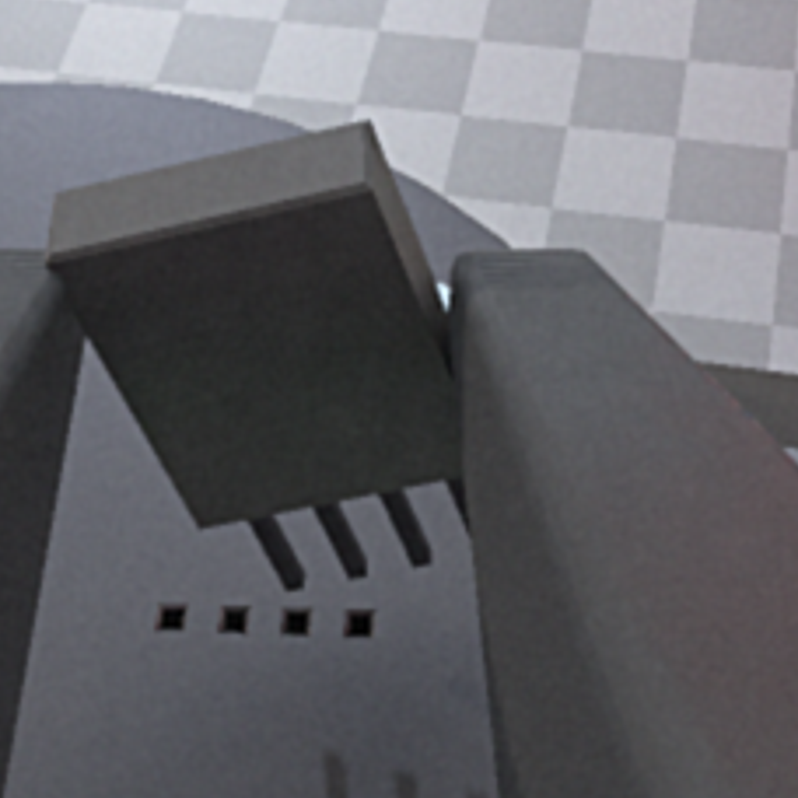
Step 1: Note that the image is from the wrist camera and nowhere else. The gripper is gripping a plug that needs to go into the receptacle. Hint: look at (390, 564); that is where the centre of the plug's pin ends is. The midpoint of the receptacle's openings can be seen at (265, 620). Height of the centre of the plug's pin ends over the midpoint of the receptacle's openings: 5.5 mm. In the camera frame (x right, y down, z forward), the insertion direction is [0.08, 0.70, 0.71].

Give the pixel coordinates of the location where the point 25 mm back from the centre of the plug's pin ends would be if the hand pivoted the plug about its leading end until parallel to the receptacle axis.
(353, 267)

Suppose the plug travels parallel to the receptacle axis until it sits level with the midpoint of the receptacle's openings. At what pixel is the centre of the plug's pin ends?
(396, 616)

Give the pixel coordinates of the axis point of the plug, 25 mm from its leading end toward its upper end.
(236, 249)

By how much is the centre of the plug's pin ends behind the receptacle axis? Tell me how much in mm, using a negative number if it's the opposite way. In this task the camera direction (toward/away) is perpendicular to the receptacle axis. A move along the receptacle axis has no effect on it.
-1.2

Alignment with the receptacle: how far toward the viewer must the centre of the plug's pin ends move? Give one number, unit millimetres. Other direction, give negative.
-1.2

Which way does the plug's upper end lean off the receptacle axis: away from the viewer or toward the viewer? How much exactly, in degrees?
Away, 6 degrees

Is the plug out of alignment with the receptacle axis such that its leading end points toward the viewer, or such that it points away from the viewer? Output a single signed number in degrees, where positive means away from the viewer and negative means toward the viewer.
-6

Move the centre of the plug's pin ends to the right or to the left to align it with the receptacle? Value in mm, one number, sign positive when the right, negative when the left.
-7.2

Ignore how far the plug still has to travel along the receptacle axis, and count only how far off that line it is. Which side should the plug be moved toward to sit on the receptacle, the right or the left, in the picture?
left

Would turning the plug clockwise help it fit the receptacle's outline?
Yes.

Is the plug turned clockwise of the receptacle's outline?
No.

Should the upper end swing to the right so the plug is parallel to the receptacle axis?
Yes

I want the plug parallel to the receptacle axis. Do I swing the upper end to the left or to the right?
Right

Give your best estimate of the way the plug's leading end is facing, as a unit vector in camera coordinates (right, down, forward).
[0.29, 0.73, 0.62]
